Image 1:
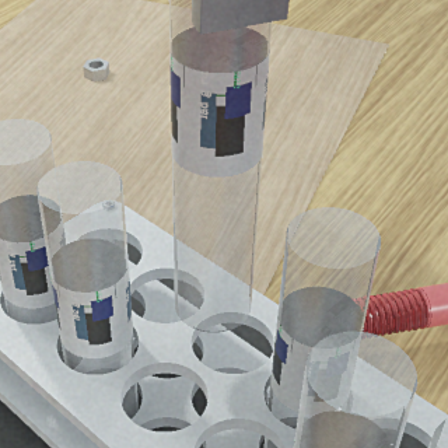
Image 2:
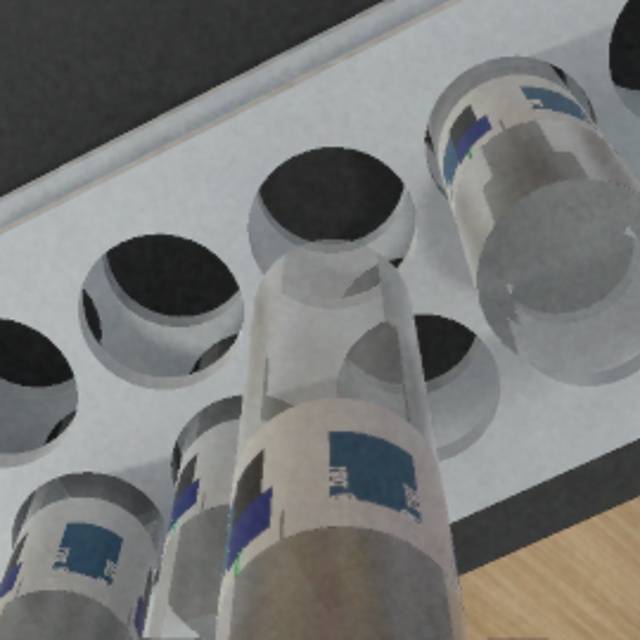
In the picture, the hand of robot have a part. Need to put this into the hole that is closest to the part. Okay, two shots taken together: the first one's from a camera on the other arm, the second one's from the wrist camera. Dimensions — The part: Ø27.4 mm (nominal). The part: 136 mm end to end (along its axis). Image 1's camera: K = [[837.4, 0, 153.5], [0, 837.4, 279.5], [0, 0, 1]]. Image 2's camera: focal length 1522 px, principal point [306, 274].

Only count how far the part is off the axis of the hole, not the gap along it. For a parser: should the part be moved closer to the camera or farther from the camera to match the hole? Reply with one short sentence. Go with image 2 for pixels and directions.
It should be moved closer to the camera.
